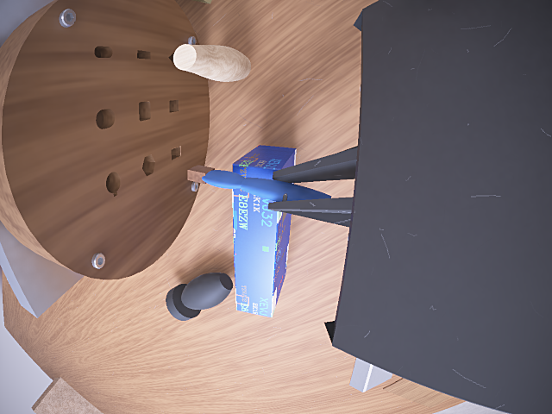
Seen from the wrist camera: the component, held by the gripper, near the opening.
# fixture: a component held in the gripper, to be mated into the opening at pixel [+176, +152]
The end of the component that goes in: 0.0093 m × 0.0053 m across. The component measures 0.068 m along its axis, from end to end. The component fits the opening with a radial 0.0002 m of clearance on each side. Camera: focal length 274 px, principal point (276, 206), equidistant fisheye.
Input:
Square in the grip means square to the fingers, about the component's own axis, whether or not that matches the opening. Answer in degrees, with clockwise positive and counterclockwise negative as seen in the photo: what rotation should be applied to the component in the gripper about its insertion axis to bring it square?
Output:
+30°
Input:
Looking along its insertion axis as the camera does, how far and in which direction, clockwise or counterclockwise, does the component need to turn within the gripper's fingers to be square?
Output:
It needs to turn 30° clockwise in the fingers.
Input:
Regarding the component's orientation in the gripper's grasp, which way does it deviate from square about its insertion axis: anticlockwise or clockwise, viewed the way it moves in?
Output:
Anticlockwise
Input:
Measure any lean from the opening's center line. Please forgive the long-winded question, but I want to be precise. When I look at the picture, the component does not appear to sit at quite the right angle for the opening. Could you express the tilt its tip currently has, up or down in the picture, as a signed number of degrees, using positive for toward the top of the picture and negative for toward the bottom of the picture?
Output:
+6°
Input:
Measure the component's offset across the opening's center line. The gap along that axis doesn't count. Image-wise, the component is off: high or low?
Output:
Low
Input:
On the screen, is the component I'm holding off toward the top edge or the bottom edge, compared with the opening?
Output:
bottom
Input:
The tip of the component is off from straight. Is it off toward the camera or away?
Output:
away
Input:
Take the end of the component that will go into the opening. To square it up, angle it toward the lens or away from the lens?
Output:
Toward the lens
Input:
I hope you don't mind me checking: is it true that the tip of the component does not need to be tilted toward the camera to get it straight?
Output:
No
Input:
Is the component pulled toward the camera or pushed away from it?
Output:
pulled
